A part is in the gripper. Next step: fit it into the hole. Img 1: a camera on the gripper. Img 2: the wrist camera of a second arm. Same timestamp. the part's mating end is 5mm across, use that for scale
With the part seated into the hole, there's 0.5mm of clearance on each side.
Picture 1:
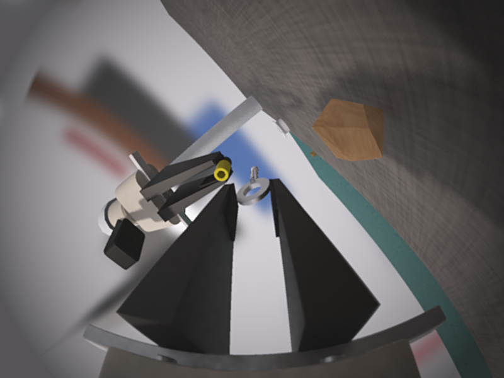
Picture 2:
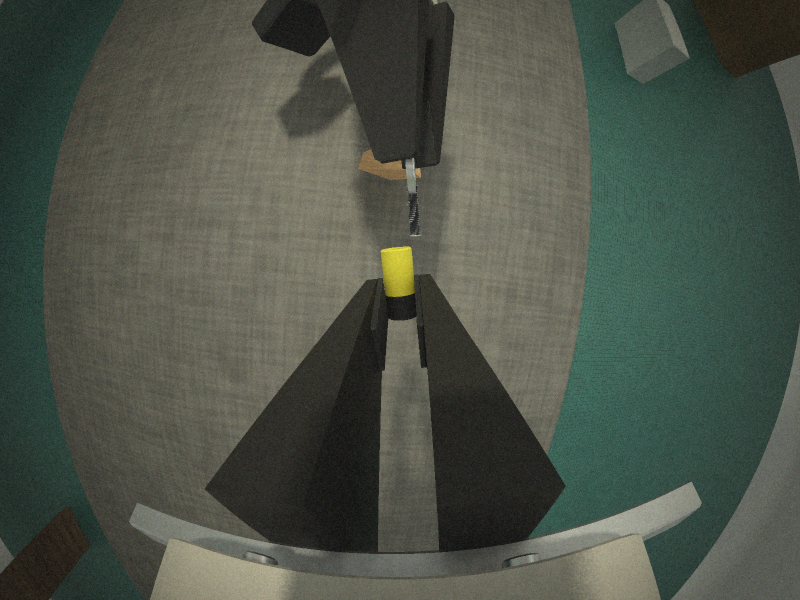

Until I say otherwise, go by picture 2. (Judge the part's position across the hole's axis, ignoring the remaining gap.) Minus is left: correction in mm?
-7.8 mm
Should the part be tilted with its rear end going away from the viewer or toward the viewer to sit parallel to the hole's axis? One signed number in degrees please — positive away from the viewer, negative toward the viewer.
4
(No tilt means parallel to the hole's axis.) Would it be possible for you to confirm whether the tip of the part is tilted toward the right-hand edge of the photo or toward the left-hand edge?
It is tilted toward the left-hand edge.
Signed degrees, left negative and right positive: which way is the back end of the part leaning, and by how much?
+2°
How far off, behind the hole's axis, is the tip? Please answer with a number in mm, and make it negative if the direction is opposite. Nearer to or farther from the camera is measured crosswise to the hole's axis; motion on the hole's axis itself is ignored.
23.3
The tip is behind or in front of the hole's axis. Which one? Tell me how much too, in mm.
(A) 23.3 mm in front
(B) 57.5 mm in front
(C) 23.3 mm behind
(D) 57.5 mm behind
C
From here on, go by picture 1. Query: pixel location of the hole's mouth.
(221, 174)
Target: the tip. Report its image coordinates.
(255, 169)
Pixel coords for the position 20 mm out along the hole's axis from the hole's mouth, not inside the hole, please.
(216, 188)
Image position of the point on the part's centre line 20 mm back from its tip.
(253, 184)
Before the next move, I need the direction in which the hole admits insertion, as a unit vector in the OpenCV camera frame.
[0.01, -0.48, 0.88]
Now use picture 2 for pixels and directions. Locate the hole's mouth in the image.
(395, 248)
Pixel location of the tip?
(415, 235)
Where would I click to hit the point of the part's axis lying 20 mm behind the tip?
(412, 187)
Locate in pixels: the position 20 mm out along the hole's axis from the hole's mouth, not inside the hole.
(389, 190)
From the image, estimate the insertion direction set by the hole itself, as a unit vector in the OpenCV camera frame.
[0.10, 0.96, 0.24]
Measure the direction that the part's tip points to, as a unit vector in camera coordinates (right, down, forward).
[0.07, 0.95, 0.31]
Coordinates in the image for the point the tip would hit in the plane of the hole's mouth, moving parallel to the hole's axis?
(416, 241)
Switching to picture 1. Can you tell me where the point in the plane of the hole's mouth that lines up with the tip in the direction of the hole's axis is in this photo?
(254, 167)
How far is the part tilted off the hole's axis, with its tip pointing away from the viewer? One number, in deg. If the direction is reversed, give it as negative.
-4
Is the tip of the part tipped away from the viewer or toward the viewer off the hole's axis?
Toward
